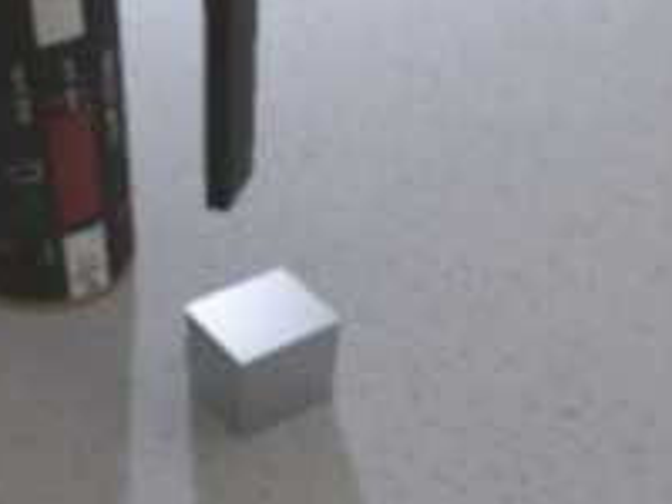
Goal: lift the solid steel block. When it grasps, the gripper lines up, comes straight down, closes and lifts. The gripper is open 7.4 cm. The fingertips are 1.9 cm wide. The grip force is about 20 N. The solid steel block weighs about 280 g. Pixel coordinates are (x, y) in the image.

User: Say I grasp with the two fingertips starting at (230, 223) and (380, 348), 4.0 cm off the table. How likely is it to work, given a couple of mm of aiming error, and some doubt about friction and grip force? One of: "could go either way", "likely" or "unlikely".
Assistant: unlikely
